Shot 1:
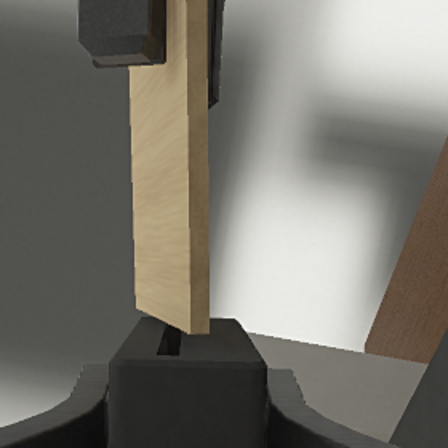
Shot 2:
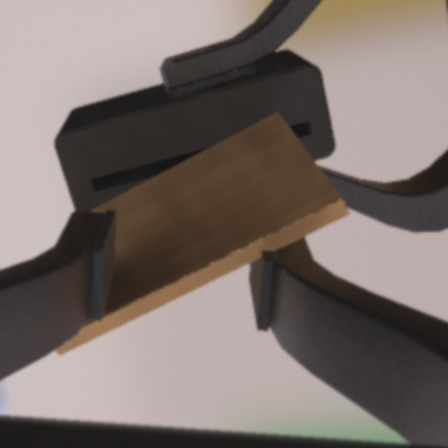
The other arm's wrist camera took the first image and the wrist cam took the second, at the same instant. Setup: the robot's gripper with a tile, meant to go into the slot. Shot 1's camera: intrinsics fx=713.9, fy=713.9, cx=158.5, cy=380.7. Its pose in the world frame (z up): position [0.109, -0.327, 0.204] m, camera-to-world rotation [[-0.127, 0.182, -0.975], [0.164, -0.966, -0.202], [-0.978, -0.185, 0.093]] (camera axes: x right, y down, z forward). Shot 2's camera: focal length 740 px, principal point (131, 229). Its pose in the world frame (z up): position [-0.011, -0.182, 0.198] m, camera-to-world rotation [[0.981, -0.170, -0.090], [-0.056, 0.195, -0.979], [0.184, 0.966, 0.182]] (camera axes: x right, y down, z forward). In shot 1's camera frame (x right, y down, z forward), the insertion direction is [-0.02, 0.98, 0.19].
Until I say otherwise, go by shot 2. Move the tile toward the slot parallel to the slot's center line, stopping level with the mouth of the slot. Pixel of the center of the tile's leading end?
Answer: (178, 168)
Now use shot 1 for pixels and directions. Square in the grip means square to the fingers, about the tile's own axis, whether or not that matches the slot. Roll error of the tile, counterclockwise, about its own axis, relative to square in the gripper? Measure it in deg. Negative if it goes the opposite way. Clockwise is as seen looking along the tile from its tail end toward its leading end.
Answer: 31
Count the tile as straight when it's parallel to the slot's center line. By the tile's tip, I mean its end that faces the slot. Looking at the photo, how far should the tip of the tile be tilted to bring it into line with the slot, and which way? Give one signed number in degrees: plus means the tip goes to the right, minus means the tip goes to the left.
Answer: -2°
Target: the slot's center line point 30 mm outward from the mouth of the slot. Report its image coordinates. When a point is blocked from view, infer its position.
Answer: (176, 146)
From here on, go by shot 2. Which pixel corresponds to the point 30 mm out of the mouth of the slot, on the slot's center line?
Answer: (209, 197)
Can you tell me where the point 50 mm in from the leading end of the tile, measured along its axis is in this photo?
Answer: (192, 268)
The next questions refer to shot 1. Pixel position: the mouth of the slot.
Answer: (172, 333)
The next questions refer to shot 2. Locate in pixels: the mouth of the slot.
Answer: (199, 157)
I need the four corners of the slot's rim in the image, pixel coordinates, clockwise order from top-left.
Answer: (90, 179), (309, 120), (312, 134), (94, 192)
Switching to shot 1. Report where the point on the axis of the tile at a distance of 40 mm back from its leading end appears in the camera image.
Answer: (161, 74)
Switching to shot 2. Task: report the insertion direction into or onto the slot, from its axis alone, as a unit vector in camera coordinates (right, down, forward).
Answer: [0.03, -0.33, 0.94]
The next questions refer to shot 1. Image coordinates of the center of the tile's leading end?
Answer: (166, 319)
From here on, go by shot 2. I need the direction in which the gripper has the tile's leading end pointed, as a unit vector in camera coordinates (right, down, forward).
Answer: [0.02, -0.37, 0.93]
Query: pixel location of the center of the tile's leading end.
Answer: (178, 171)
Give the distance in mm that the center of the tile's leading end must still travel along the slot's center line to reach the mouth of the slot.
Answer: 1.9 mm
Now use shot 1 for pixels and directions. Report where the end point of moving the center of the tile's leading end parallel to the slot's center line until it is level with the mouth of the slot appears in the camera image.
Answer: (165, 330)
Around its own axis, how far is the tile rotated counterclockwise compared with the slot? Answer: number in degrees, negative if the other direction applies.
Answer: 14
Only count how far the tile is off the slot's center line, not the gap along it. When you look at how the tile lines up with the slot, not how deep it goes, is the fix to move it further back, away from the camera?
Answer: No
